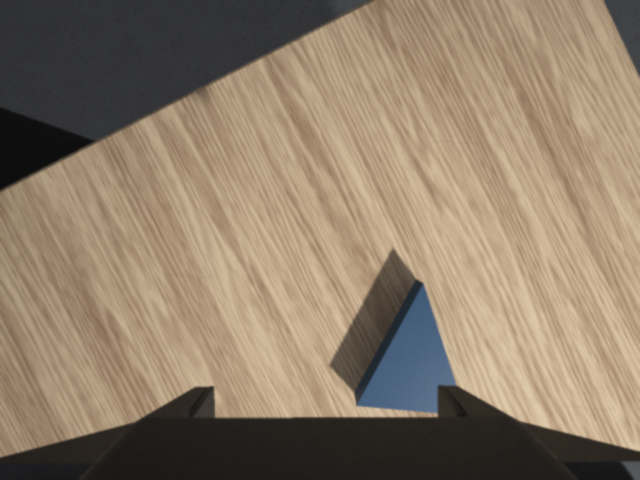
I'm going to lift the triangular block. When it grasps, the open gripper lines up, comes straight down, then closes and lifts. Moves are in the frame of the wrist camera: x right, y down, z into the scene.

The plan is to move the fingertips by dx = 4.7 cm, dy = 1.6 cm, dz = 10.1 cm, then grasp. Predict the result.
It's held firmly, and lifts cleanly.

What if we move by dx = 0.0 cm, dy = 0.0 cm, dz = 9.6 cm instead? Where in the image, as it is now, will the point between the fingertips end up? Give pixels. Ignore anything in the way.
(323, 335)

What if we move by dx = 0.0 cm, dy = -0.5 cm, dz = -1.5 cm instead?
(326, 407)
